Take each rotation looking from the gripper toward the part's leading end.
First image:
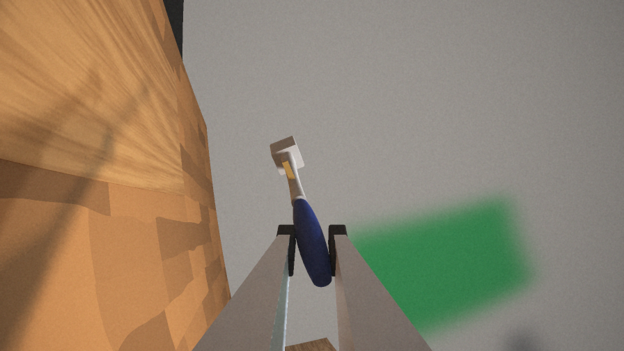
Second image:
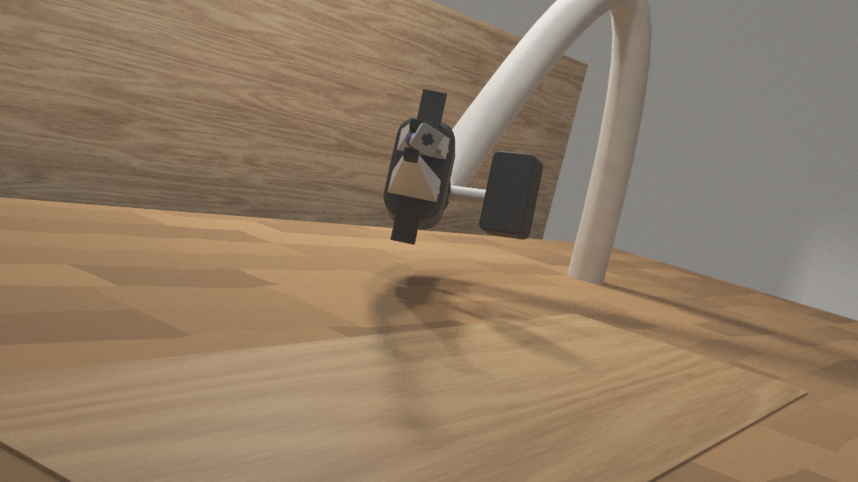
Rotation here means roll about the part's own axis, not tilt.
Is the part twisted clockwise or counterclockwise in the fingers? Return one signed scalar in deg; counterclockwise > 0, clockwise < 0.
+18
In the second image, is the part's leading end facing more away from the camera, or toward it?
Toward
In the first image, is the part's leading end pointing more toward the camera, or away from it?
Away
